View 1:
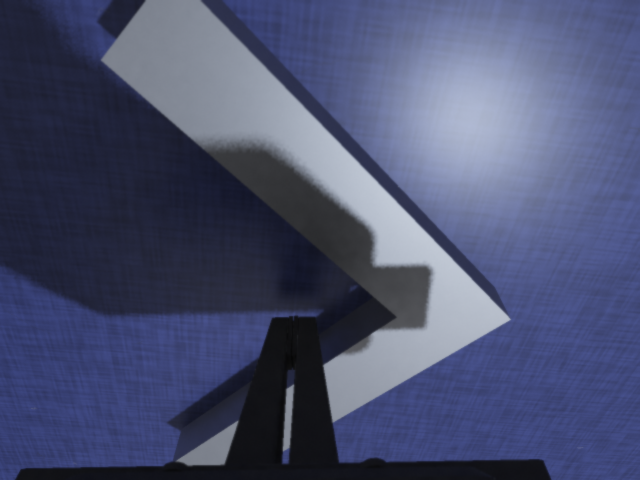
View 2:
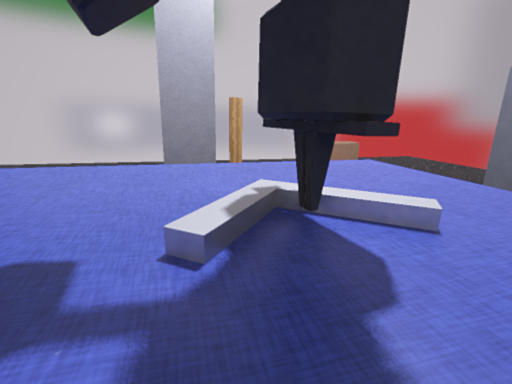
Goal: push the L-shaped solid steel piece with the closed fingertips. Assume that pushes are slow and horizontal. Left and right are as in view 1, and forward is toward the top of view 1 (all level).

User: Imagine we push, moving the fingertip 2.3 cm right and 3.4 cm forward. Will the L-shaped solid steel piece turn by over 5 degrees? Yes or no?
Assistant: No

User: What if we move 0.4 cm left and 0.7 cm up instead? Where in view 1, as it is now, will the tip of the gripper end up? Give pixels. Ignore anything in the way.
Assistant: [280, 340]

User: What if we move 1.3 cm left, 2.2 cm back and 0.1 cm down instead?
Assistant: [254, 371]

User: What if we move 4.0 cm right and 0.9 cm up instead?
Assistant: [442, 346]

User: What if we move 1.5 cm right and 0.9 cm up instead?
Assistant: [347, 345]

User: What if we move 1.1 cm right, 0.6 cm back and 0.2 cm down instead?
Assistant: [333, 331]
